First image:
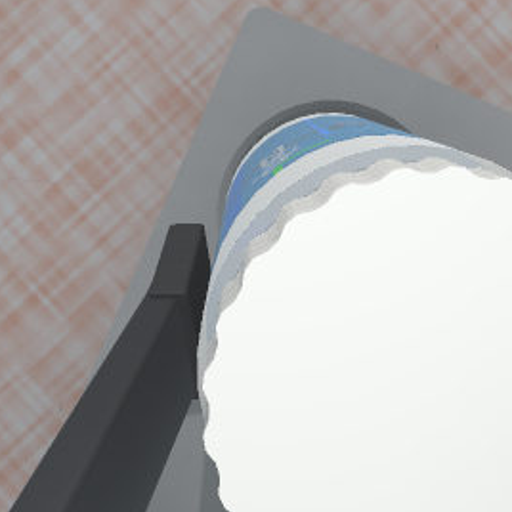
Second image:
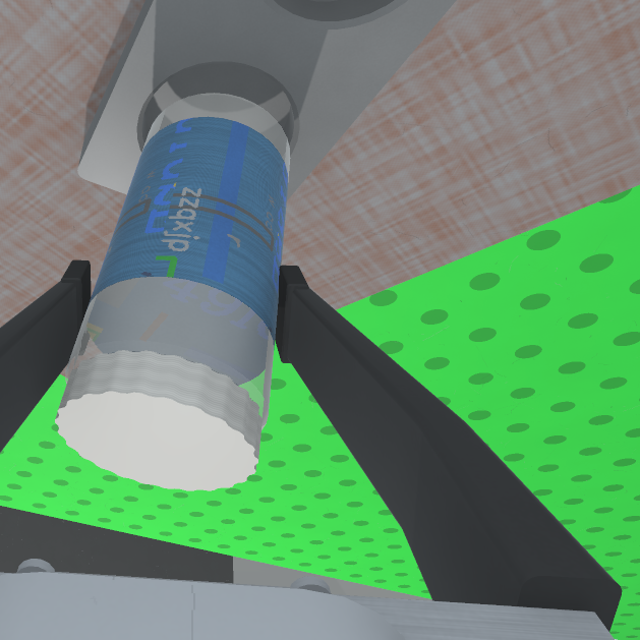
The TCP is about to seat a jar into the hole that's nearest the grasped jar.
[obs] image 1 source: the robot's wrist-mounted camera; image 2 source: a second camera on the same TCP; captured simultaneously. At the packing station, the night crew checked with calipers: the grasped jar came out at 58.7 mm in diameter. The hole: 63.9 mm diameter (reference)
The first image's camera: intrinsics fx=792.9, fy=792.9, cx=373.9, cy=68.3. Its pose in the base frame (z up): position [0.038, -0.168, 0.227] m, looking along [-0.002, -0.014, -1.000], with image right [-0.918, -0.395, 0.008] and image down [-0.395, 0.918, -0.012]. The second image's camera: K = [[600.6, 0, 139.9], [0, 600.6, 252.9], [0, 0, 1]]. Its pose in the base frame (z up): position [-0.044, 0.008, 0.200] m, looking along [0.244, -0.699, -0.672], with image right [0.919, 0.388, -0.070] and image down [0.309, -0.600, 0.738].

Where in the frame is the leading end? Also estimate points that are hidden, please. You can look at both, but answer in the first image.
[329, 215]
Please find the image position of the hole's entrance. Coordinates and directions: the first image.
[331, 214]
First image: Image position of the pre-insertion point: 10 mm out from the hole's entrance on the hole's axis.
[329, 220]
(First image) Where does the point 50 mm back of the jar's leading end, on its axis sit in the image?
[351, 253]
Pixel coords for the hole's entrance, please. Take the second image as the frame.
[217, 134]
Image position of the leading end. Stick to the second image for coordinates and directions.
[217, 152]
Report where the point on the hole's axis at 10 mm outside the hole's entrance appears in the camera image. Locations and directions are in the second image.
[217, 149]
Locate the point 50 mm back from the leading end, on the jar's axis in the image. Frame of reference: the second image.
[198, 238]
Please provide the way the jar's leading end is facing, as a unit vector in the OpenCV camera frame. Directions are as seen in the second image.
[0.22, -0.72, 0.65]
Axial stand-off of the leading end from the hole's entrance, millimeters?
10.7 mm
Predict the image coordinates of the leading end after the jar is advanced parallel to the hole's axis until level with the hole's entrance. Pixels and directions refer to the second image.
[216, 136]
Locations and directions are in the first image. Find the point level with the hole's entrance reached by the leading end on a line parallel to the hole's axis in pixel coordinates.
[331, 209]
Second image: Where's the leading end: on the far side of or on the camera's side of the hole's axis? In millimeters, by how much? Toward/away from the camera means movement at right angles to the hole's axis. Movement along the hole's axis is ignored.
far side, 1.3 mm
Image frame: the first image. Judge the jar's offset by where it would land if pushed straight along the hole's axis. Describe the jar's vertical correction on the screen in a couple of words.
Move it down
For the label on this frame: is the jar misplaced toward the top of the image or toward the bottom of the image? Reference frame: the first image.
Top
